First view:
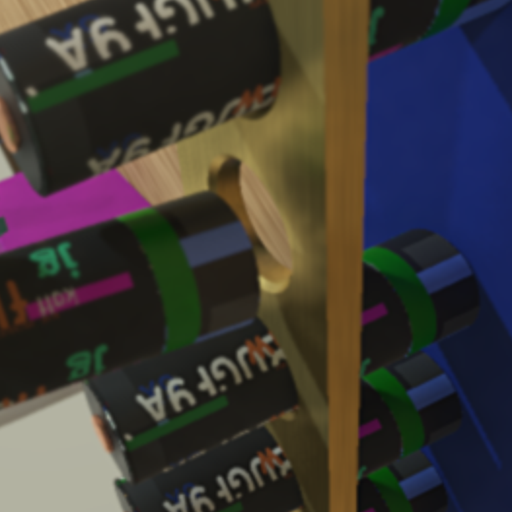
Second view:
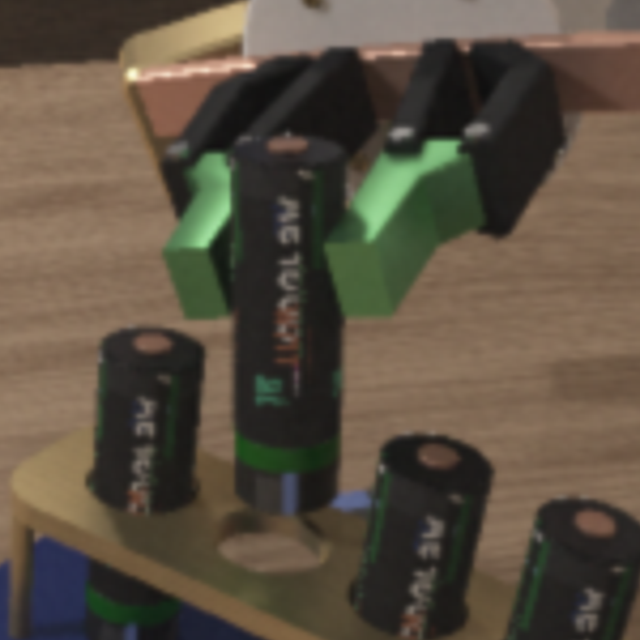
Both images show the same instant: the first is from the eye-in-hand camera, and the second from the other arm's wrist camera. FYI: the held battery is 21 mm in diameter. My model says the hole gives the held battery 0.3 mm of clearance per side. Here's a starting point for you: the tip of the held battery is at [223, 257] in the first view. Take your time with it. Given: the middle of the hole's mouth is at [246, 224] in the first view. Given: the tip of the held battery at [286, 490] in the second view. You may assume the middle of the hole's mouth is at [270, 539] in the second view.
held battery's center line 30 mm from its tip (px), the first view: [34, 319]
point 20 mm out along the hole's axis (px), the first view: [133, 274]
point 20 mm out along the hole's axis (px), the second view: [282, 452]
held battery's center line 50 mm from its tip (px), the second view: [288, 253]
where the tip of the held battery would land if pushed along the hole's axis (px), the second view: [282, 523]
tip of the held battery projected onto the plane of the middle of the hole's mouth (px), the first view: [270, 236]
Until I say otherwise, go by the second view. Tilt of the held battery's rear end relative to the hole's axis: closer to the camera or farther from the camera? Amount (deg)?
farther, 2°
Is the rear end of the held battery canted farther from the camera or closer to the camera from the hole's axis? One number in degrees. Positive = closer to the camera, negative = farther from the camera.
-2
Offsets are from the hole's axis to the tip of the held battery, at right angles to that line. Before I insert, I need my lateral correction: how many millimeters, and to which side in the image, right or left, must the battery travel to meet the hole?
1.8 mm, left
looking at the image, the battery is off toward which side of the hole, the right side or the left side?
the right side
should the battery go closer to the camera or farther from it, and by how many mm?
closer to the camera, 6.5 mm
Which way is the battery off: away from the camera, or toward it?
away
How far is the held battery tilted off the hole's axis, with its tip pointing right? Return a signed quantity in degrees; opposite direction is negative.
6
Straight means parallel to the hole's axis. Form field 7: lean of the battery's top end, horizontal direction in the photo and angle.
Left, 6°
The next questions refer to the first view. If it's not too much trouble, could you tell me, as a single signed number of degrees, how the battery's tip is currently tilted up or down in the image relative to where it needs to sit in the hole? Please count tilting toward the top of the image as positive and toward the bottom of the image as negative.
-5°
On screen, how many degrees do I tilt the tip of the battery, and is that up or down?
5°, up
